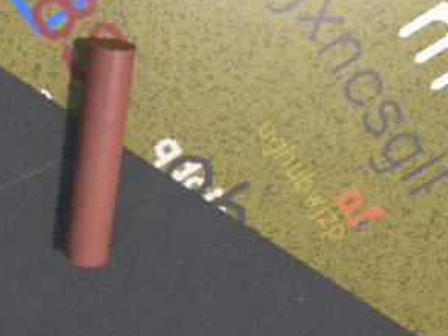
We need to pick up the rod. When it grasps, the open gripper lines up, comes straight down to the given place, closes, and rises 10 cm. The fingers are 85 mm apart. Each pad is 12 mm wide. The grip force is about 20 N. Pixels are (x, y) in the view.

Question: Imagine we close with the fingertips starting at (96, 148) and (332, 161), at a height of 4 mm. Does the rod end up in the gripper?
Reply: No.
